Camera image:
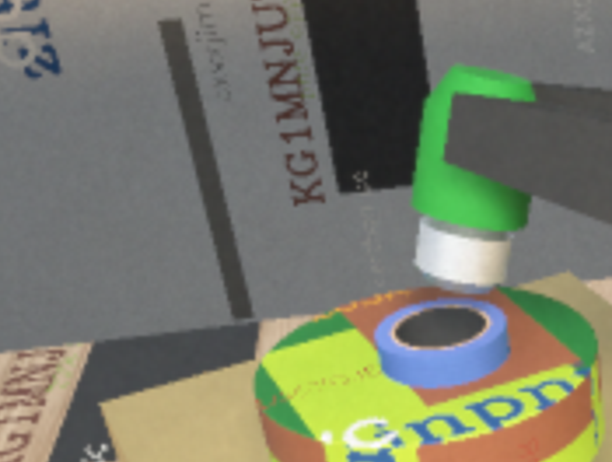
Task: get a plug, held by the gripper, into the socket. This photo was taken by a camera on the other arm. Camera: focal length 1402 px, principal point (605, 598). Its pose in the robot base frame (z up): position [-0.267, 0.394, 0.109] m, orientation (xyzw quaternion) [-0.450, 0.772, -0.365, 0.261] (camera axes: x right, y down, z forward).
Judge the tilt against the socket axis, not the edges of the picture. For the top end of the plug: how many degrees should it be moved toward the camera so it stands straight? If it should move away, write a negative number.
+8°

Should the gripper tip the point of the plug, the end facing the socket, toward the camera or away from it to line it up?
Away from it

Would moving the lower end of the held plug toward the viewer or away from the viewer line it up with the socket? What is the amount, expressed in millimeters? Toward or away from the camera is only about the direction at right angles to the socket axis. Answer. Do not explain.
1.0 mm away

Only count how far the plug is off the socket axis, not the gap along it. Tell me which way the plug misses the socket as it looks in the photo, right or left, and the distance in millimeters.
Right, 4.8 millimeters

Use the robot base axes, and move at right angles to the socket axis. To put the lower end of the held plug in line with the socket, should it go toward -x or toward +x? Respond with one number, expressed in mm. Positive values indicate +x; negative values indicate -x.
2.5

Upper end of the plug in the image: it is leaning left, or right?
right

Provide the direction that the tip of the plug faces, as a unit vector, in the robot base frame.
[-0.03, 0.32, -0.95]

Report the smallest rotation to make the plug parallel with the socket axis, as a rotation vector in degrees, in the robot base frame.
[-19, -2, 0]

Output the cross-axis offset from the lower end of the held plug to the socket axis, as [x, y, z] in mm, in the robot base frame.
[2.5, 4.3, 0.0]
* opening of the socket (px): (440, 327)
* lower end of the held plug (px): (458, 283)
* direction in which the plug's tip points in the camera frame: [-0.20, 0.88, 0.44]
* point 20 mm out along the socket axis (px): (425, 233)
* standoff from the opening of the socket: 9.2 mm
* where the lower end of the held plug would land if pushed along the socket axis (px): (464, 326)
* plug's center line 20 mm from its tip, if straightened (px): (444, 186)
